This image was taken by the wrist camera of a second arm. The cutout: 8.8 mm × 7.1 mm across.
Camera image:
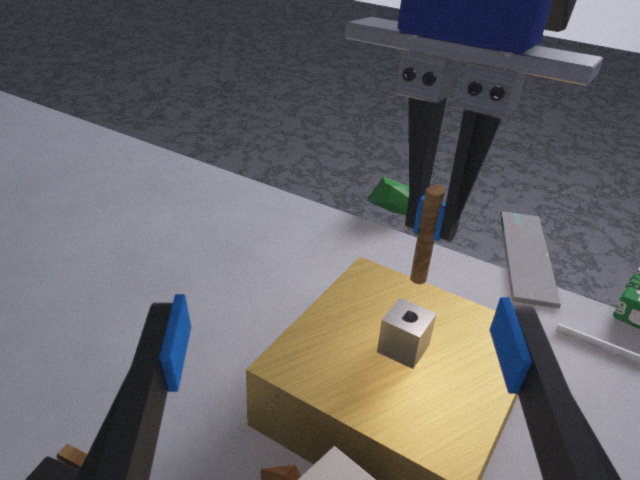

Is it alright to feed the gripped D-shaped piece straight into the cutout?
No. Tilt the gripped D-shaped piece's rear end 7° away from the viewer, pivoting on its bottom. Twist it 23° anticlockwise, as seen from its rear end. Move the gripped D-shaped piece 0.7 mm to the left and 1.3 mm away from the viewer. Then slide it straight in.
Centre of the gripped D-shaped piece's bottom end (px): x=418, y=278
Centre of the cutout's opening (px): x=409, y=316
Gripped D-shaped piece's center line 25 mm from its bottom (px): x=426, y=237
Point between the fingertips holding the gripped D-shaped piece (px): x=429, y=233
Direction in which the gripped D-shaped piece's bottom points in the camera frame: [-0.02, 0.75, 0.67]
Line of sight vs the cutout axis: 49°

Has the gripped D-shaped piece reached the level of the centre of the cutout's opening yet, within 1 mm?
No
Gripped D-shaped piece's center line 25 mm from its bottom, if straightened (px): x=426, y=233
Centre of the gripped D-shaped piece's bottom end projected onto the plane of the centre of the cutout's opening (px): x=410, y=318
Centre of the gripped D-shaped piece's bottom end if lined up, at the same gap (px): x=417, y=276
